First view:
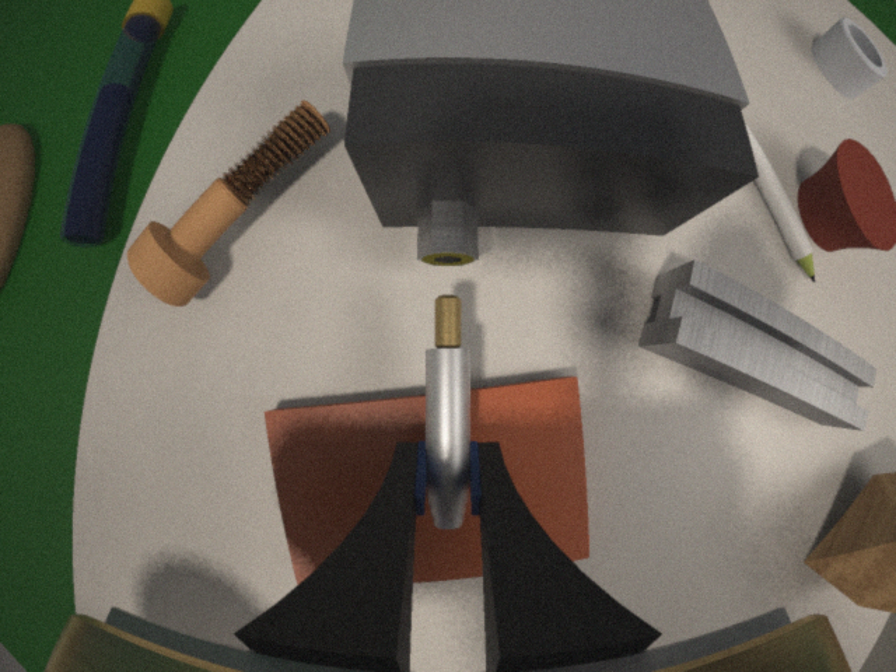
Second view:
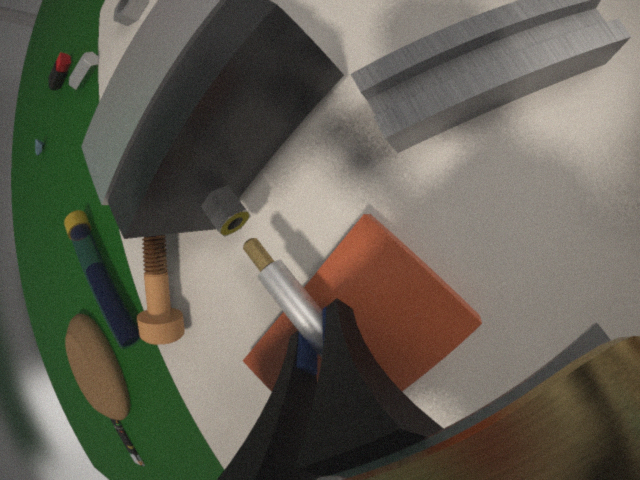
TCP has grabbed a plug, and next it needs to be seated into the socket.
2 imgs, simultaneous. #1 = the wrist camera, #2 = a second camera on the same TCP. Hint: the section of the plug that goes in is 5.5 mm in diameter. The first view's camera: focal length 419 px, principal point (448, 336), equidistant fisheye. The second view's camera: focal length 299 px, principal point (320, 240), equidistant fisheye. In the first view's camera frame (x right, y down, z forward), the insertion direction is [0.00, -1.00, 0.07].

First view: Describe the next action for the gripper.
It's lined up and straight, so guide it straight in.
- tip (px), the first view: (447, 296)
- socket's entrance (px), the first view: (447, 259)
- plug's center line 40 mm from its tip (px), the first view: (448, 487)
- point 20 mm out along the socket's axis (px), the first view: (447, 355)
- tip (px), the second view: (248, 241)
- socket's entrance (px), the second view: (235, 223)
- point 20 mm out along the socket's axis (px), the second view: (272, 272)
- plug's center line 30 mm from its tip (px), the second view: (309, 319)
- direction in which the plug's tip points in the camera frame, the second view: [-0.63, -0.75, 0.21]
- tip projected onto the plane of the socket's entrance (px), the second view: (235, 223)
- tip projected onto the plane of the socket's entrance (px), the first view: (447, 259)
